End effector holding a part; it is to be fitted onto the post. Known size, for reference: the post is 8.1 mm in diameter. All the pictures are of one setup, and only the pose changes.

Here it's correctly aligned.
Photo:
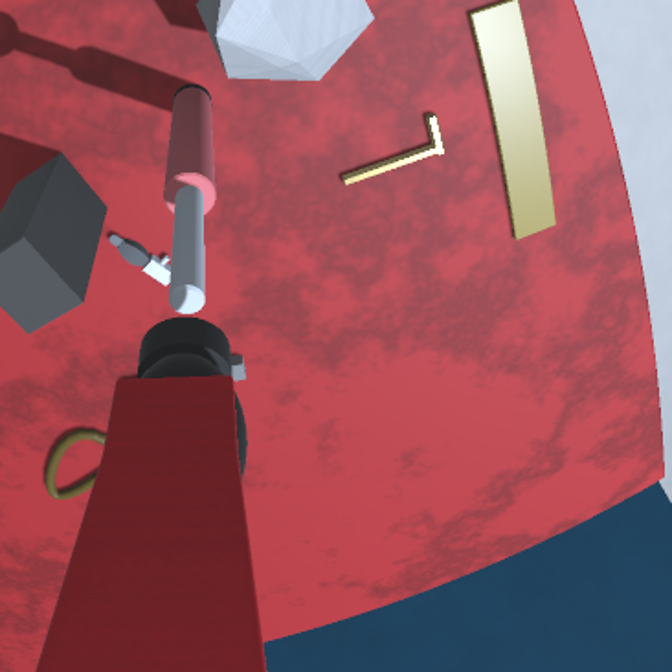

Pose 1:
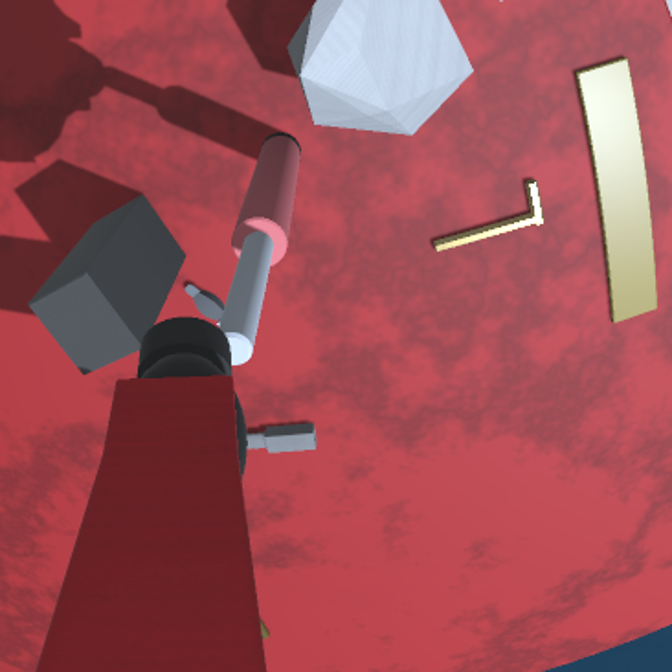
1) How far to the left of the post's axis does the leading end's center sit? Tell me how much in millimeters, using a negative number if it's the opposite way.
9.0

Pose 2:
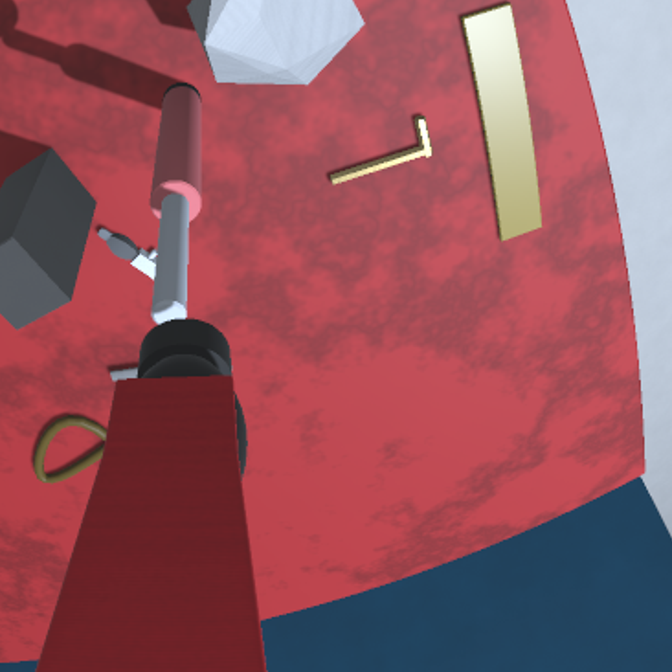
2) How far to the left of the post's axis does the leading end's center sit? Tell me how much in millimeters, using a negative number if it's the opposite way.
-3.9
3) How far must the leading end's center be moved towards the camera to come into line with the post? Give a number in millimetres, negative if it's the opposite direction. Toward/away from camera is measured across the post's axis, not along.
-5.6

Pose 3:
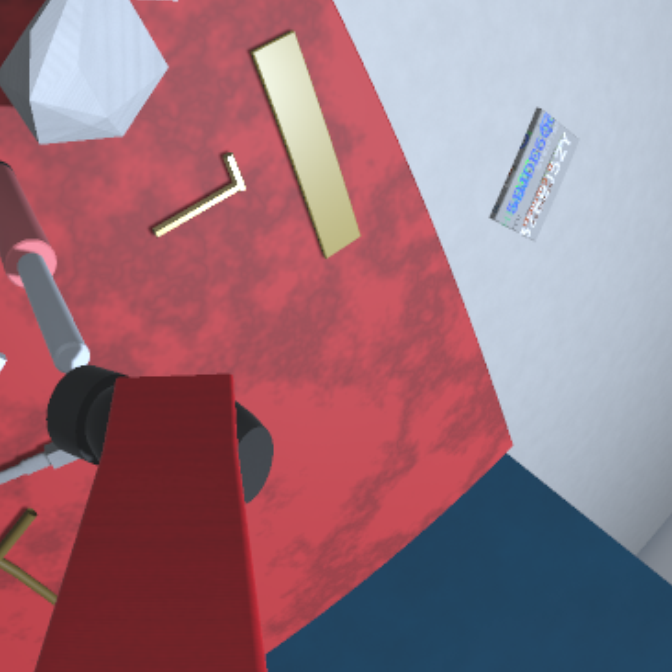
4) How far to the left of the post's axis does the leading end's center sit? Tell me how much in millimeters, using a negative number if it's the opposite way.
2.6
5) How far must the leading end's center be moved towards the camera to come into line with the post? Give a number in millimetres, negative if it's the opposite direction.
1.0

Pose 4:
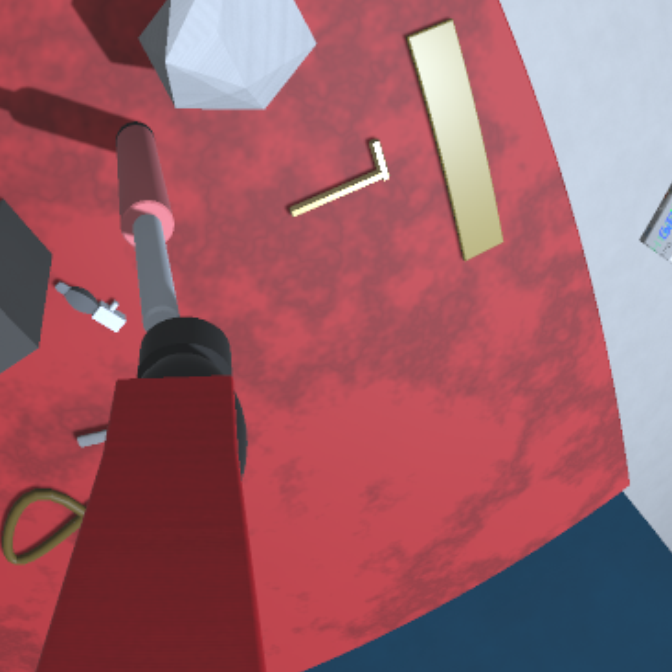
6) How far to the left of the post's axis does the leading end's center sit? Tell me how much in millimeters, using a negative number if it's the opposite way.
-3.8
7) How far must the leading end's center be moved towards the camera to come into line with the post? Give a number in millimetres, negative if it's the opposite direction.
1.7

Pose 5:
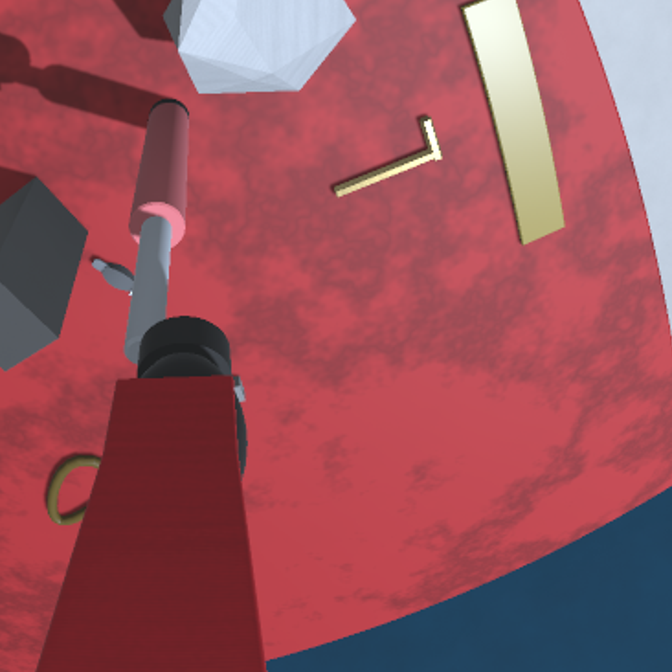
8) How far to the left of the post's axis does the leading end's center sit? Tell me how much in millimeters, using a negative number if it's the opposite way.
-8.3
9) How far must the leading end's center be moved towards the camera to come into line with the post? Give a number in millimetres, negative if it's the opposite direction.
-1.6

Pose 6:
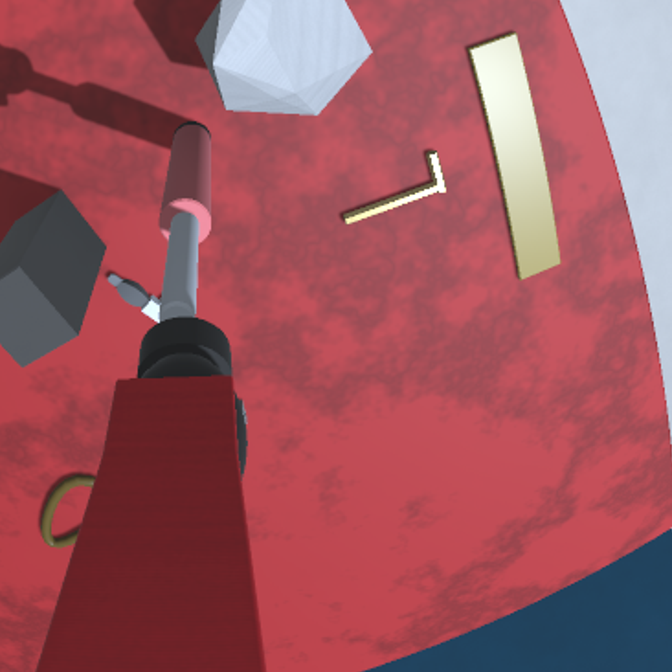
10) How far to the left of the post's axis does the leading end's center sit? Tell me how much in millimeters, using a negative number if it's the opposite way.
-2.2

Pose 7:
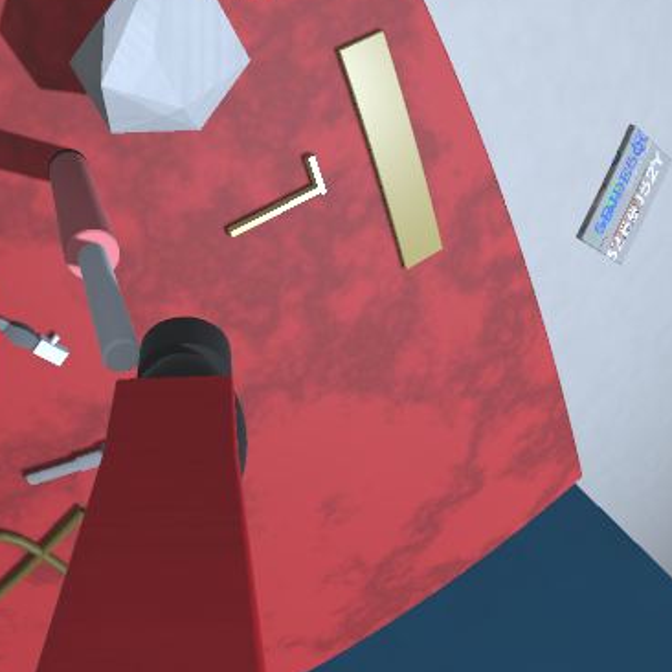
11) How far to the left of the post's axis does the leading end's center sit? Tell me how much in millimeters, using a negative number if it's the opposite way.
-12.3
